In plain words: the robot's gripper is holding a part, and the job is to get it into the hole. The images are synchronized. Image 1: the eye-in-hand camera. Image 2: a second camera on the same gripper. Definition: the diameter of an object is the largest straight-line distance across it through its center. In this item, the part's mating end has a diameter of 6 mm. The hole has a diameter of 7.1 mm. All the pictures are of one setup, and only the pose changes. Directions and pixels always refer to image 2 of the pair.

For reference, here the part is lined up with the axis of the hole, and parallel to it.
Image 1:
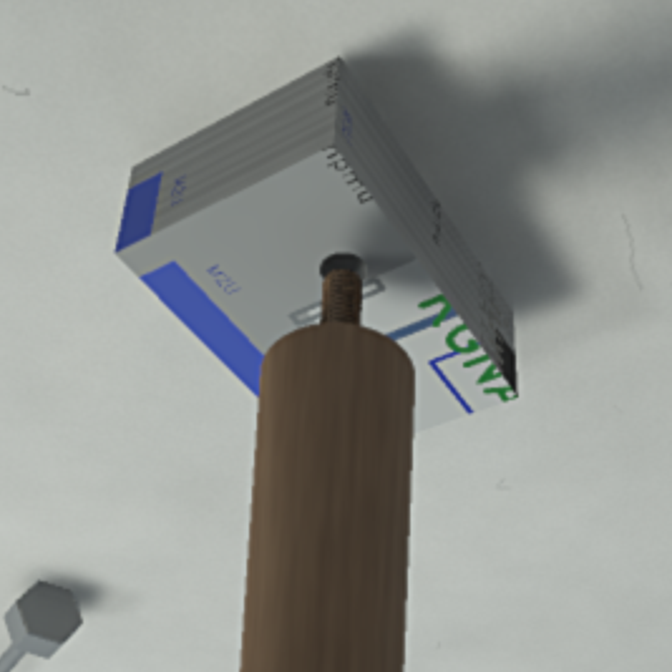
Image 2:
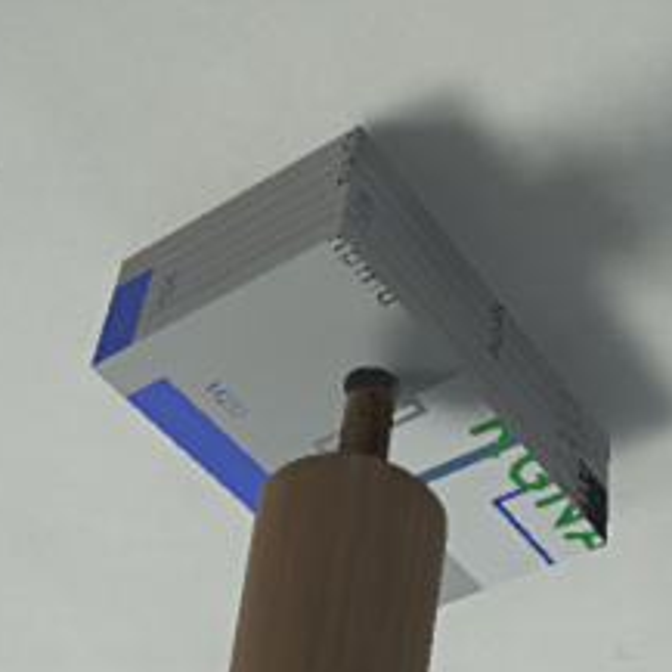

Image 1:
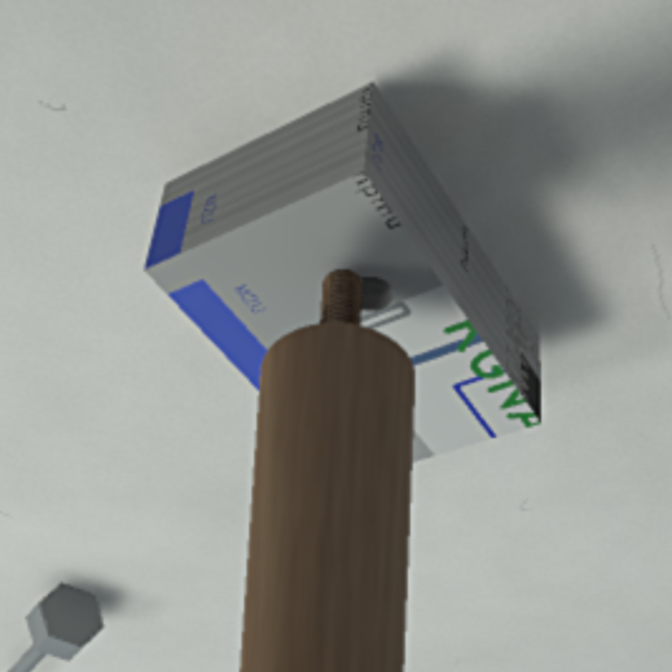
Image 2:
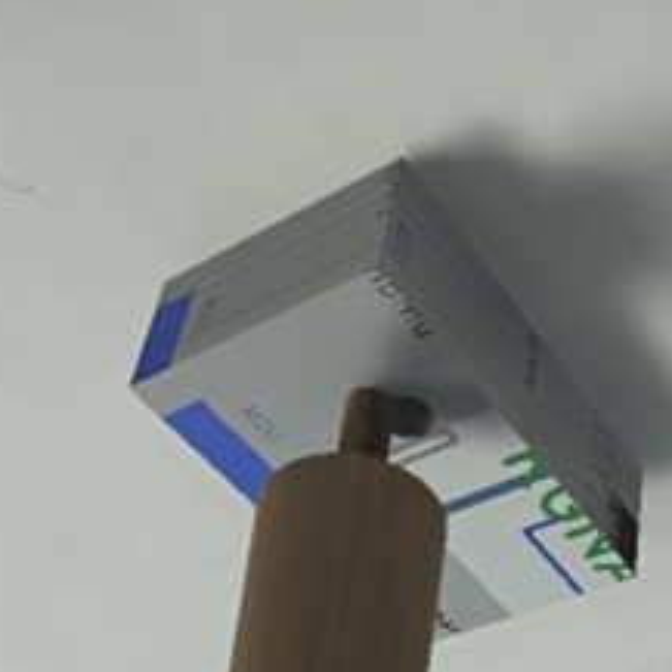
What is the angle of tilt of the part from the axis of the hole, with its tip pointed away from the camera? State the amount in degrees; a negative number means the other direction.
1
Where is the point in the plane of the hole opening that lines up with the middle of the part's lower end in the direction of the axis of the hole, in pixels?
[371, 399]

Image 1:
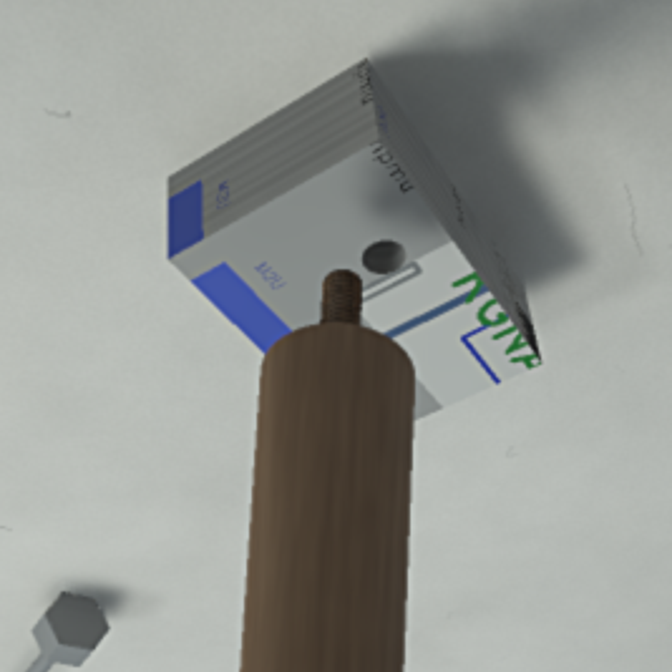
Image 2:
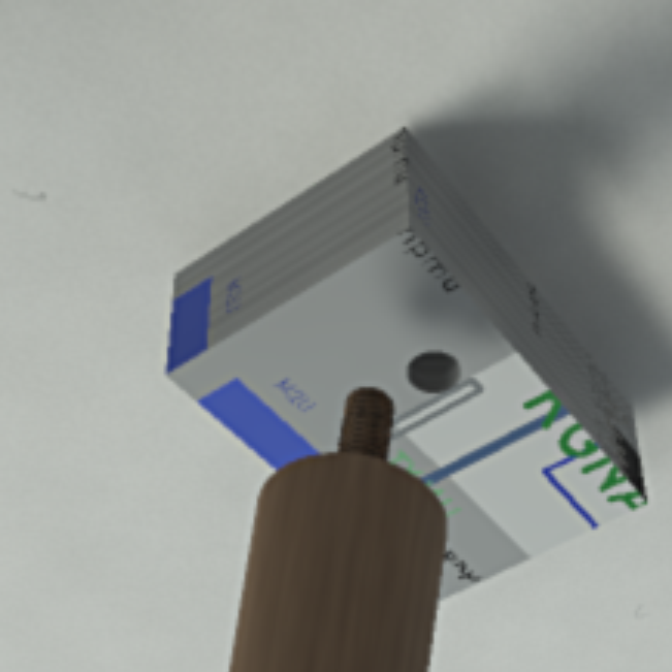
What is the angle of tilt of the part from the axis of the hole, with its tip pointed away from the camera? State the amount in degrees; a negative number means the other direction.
0
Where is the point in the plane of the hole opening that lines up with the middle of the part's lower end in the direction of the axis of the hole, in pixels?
[369, 331]

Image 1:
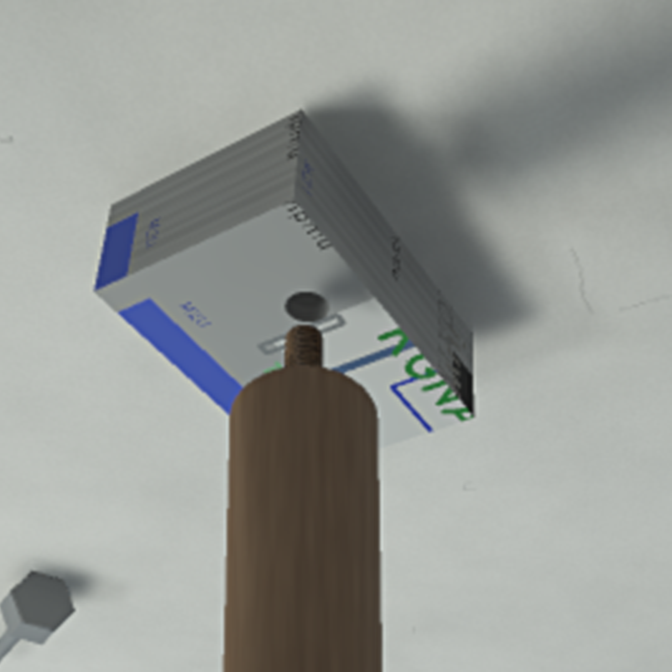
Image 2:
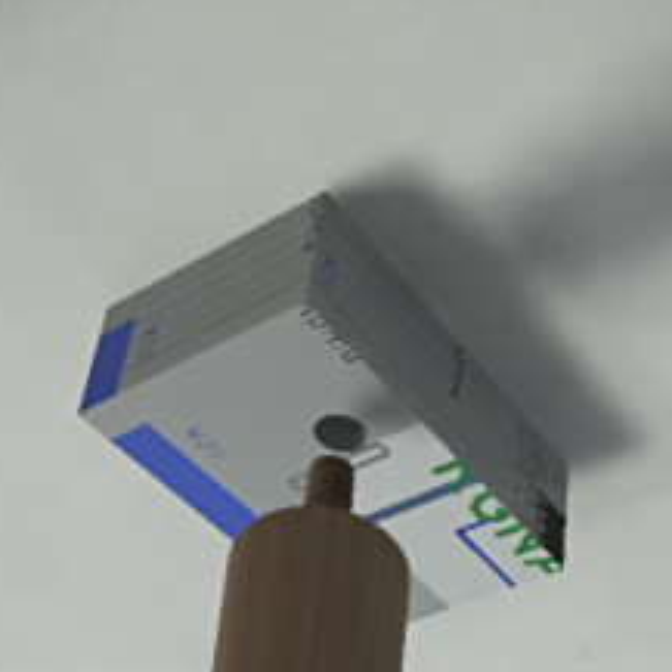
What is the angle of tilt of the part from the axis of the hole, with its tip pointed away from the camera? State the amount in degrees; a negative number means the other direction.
9
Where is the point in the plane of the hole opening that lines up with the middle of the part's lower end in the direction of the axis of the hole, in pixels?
[339, 424]
